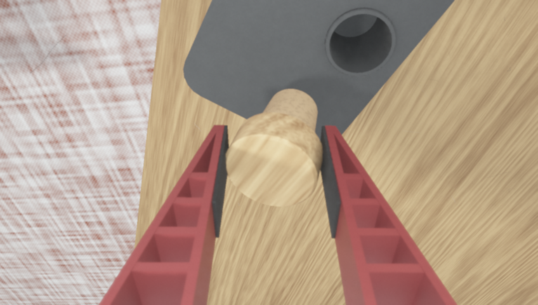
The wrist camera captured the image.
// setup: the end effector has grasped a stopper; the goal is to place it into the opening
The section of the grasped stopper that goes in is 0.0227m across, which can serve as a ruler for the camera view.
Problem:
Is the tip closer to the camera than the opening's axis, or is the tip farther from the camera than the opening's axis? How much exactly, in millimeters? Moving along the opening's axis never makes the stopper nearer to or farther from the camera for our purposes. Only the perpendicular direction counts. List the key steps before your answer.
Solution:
Tip at (293, 110), opening at (360, 44)
Gap along the axis ≈ 10.7 mm
Pushed straight in, it lands at (294, 96)
Its miss has a component of 45.8 px farther from the camera
Scale that way ≈ 2.27 px/mm
Offset = 45.8 / 2.27 = 20.2 mm
Final answer: 20.2 mm farther

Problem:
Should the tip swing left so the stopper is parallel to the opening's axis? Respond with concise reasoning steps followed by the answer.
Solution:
Tip at (293, 110)
30 mm back along its center line: (275, 158)
If it were straight, that would be at (289, 156)
The difference has a component of 14.8 px left
At about 2.89 px/mm, that's 14.8 / 2.89 = 5.1 mm
Its rear end leans asin(5.1 / 30) = 10° that way, so its tip points right
Final answer: Yes

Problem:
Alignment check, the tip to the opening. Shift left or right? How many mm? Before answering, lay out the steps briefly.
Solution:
Tip at (293, 110), opening at (360, 44)
Gap along the axis ≈ 10.7 mm
Pushed straight in, it lands at (294, 96)
Its miss has a component of 68.9 px left
Scale that way ≈ 2.51 px/mm
Offset = 68.9 / 2.51 = 27.5 mm
Final answer: 27.5 mm right

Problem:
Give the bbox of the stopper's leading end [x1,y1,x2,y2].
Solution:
[269, 89, 317, 129]

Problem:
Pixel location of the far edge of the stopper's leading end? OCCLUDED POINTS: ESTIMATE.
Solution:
(295, 129)

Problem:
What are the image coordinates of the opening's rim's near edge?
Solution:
(360, 14)

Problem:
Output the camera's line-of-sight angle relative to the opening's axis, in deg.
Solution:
24

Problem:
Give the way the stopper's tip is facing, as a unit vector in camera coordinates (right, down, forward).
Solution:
[0.25, -0.63, 0.74]

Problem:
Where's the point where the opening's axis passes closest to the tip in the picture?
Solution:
(363, 56)
